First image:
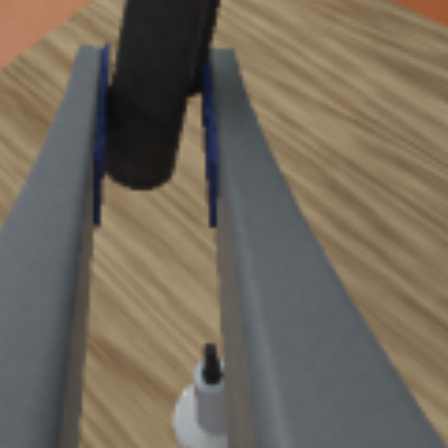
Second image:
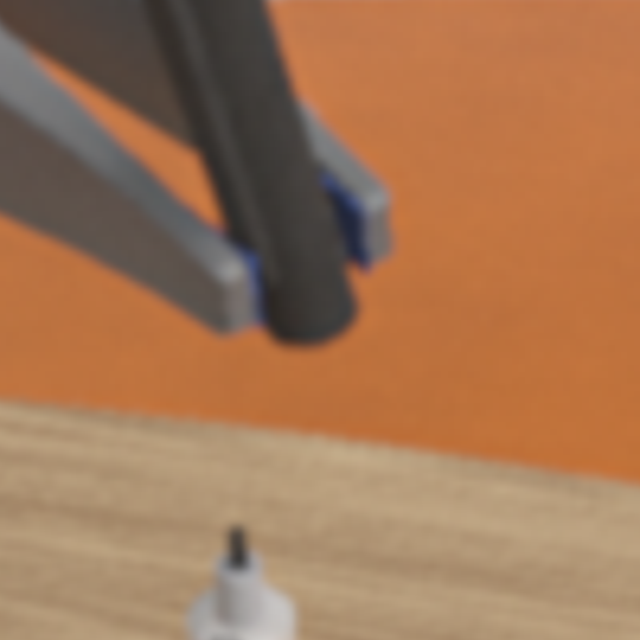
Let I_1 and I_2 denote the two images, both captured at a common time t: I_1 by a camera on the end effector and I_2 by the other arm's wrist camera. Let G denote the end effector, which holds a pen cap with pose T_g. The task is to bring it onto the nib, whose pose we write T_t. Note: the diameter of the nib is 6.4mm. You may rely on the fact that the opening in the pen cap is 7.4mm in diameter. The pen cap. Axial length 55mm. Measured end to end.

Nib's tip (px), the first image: [209, 348]
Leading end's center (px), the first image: [136, 161]
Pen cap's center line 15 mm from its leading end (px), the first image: [152, 78]
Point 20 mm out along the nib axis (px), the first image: [198, 244]
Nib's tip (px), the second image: [236, 530]
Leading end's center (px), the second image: [311, 318]
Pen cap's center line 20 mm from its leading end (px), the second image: [269, 183]
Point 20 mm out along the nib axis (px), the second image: [230, 398]
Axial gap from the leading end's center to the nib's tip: 31.0 mm
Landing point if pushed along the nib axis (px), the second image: [315, 527]
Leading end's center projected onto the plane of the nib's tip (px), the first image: [157, 322]
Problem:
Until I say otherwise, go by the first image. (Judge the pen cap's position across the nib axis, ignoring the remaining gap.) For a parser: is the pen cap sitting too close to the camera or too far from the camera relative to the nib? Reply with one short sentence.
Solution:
It is too far from the camera.
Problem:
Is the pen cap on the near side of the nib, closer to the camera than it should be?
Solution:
No
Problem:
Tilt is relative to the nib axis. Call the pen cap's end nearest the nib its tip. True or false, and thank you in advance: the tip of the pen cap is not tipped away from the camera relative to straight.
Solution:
False
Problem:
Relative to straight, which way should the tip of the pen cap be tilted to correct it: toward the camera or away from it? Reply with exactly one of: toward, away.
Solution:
toward
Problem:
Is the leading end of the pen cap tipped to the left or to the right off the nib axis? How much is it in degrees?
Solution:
Left, 14°
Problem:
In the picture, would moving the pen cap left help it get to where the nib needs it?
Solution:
No
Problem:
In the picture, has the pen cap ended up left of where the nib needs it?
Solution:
Yes
